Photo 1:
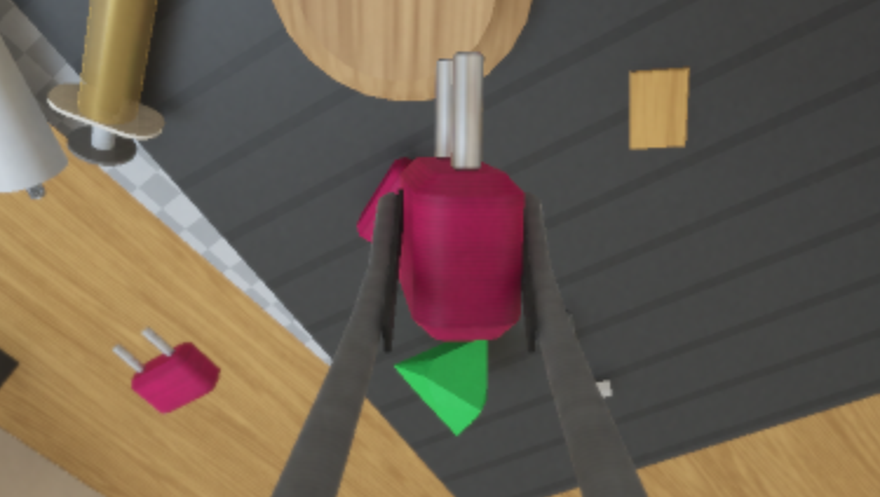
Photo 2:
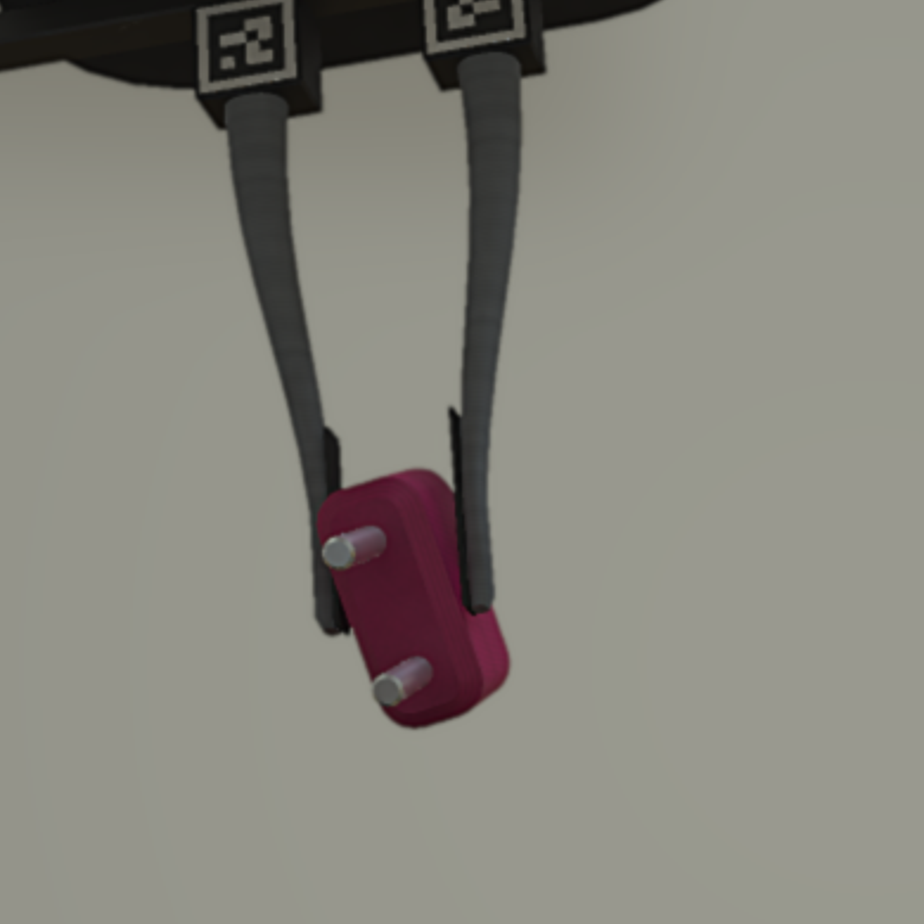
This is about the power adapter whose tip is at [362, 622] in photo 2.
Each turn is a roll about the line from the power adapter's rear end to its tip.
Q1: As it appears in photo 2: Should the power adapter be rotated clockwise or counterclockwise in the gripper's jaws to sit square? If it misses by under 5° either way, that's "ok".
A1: Clockwise
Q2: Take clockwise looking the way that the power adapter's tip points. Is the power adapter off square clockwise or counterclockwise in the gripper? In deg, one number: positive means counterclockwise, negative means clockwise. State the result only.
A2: -9
